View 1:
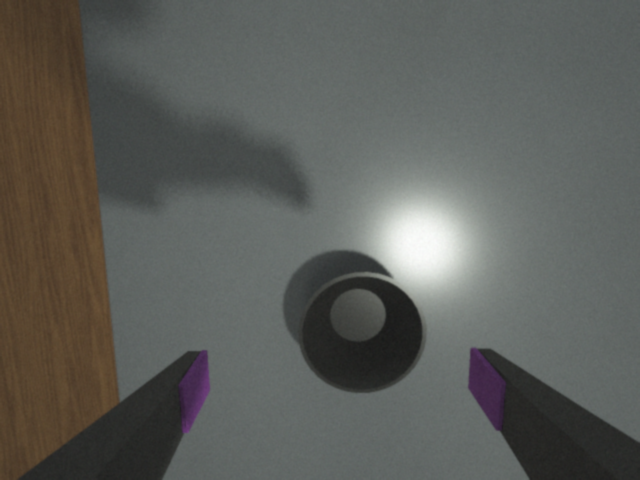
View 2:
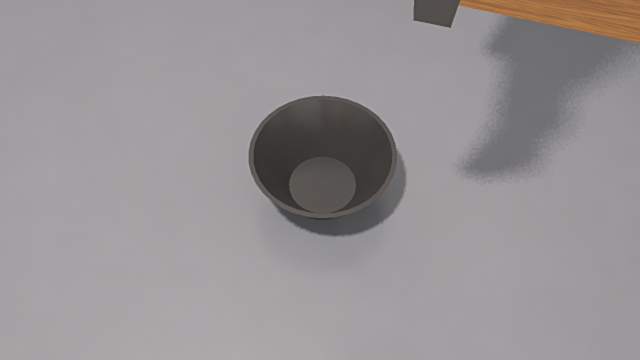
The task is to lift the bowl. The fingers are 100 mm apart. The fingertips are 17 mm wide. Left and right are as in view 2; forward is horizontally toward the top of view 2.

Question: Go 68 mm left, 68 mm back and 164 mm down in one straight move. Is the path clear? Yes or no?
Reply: Yes
